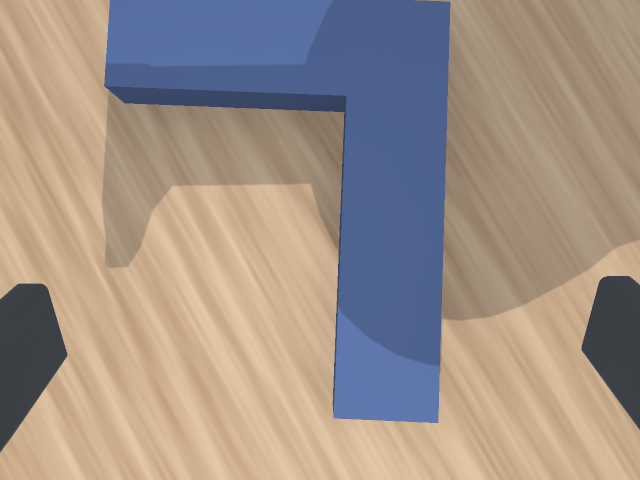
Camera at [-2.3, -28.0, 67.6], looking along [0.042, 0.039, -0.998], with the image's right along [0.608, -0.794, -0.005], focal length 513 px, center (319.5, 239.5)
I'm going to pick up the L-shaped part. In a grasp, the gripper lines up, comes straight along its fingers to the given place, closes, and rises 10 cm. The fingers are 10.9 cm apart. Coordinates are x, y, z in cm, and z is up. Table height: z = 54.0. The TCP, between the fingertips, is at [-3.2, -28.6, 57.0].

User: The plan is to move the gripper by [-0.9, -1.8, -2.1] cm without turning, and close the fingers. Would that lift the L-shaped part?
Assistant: Yes

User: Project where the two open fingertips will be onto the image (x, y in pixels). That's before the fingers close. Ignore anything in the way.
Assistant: [135, 386] and [583, 381]

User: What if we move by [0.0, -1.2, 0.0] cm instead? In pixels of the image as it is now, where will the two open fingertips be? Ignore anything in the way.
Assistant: [103, 358] and [637, 352]
